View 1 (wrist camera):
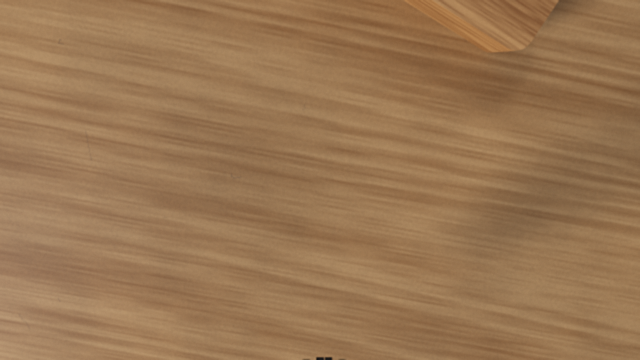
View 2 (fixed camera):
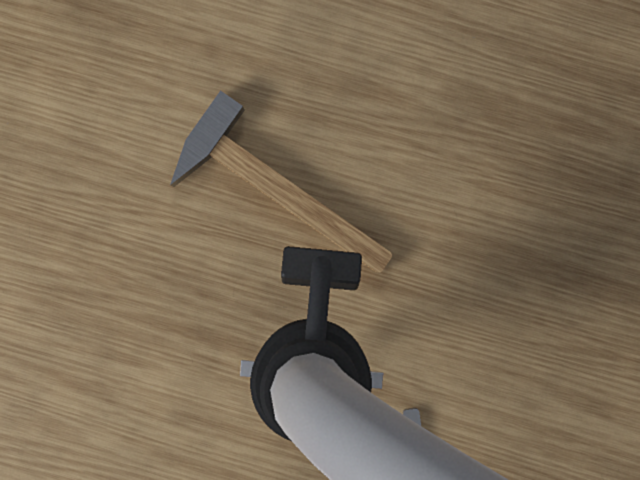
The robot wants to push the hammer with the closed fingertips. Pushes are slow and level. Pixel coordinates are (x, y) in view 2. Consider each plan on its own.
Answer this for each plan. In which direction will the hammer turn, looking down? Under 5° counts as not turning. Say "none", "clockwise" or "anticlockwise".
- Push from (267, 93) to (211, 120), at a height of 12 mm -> anticlockwise
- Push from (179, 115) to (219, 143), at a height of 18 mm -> none
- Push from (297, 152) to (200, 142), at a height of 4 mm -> clockwise
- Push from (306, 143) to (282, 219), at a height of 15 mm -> clockwise
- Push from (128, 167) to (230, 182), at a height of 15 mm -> anticlockwise
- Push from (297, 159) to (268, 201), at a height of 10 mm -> clockwise
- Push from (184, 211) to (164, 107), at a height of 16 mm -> clockwise
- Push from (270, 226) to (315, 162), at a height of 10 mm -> anticlockwise
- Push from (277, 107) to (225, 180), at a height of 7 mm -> clockwise
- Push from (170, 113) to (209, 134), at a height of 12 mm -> none
